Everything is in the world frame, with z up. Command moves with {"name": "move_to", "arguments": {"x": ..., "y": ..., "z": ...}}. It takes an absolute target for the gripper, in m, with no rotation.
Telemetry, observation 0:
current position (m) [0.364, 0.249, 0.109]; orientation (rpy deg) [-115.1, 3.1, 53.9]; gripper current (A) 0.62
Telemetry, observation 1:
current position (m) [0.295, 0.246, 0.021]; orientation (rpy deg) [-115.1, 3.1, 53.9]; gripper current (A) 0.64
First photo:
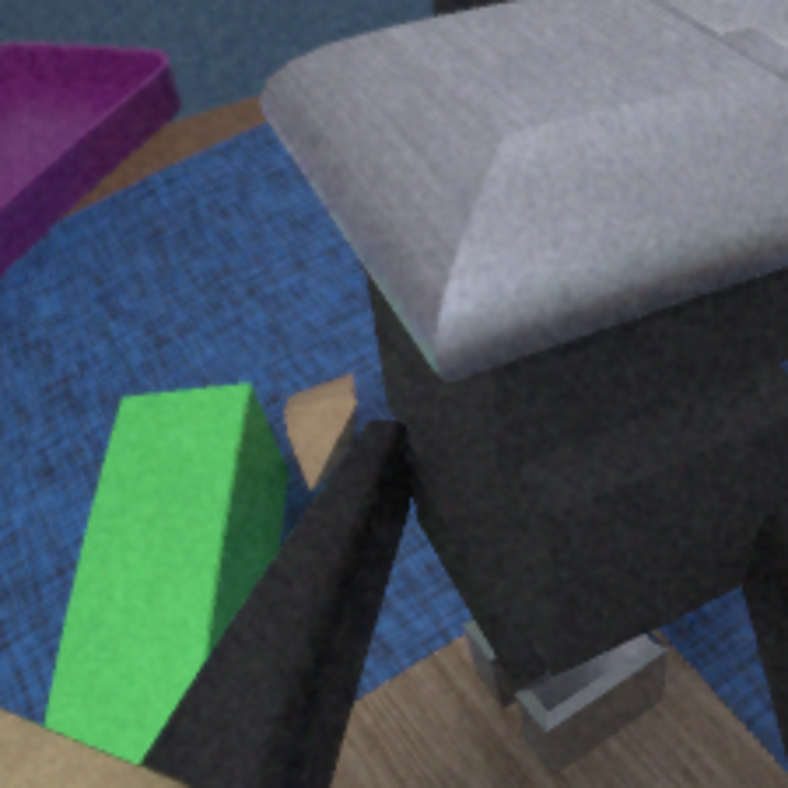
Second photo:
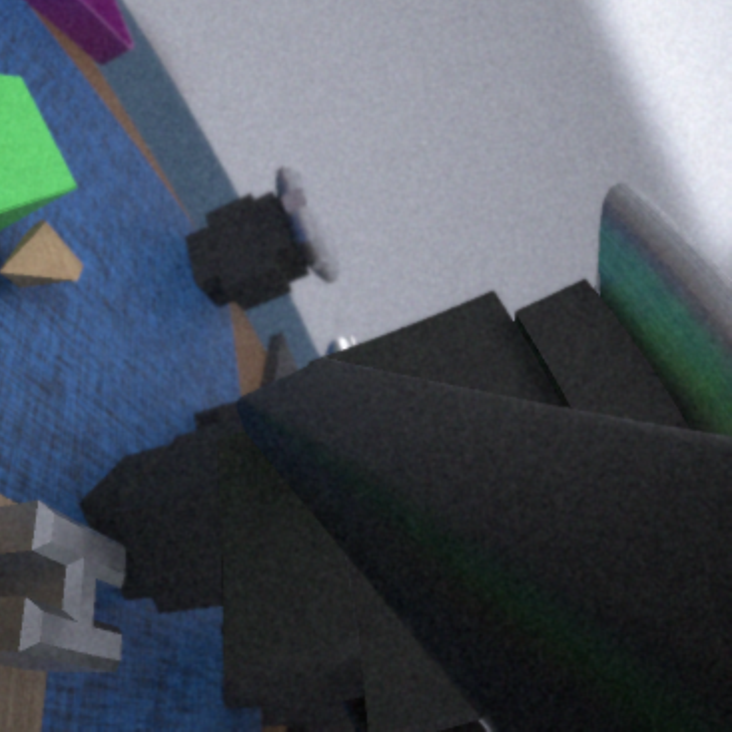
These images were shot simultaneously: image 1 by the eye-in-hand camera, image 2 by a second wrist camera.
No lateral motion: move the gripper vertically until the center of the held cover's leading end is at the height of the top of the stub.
{"name": "move_to", "arguments": {"x": 0.295, "y": 0.246, "z": -0.009}}
